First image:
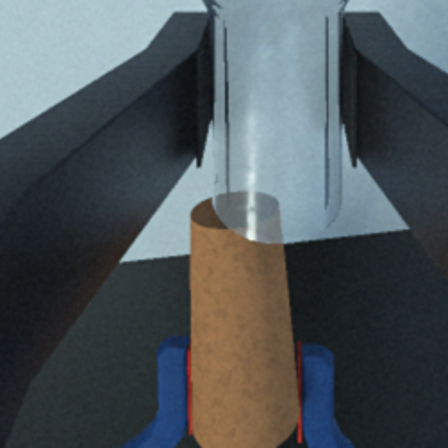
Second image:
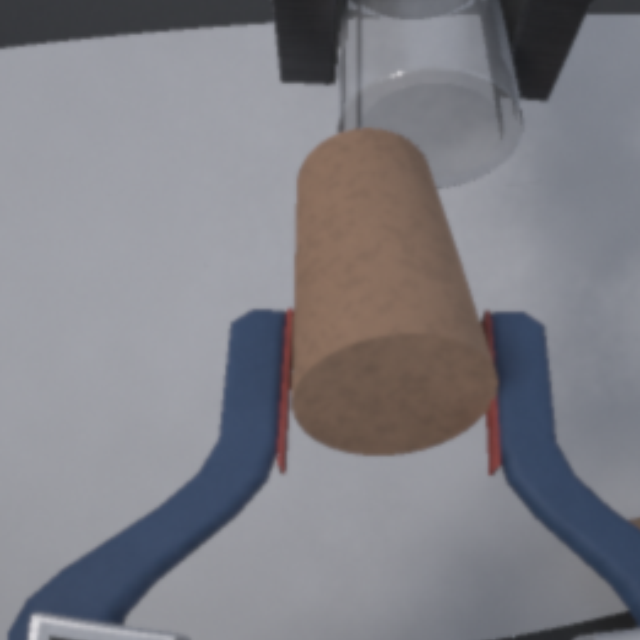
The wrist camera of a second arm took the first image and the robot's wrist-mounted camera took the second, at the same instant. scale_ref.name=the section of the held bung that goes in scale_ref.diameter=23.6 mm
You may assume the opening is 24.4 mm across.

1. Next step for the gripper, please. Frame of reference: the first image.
Tilt the held bung's back end 3 degrees left and 17 degrees to the far side, pivoting on its tip. Shift the held bung 10.4 mm right and 5.5 mm to the near side. Then slide it straight in.
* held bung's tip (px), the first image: [234, 208]
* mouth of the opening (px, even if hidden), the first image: [277, 194]
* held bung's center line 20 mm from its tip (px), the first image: [239, 300]
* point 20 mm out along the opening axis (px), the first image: [278, 273]
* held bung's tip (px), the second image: [364, 184]
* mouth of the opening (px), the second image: [431, 134]
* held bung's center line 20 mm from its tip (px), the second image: [376, 269]
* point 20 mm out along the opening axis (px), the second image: [438, 237]
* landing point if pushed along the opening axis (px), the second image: [364, 150]
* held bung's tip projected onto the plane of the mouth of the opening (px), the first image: [234, 181]
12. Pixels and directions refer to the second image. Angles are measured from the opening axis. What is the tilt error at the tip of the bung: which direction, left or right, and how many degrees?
Left, 6°
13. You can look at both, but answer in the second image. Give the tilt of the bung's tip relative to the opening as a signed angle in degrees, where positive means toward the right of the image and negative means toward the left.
-6°
